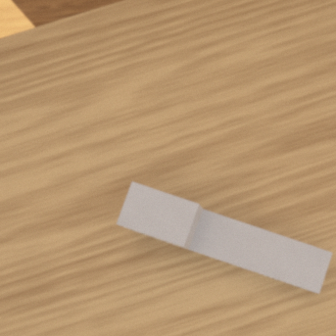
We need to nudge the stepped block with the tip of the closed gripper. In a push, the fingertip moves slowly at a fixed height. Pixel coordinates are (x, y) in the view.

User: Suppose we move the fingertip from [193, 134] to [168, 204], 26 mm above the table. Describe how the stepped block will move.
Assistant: It slides, and turns counterclockwise by about 25° (seen from above).

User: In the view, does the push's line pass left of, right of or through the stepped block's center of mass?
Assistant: Left of it

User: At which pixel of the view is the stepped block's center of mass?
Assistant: [210, 234]
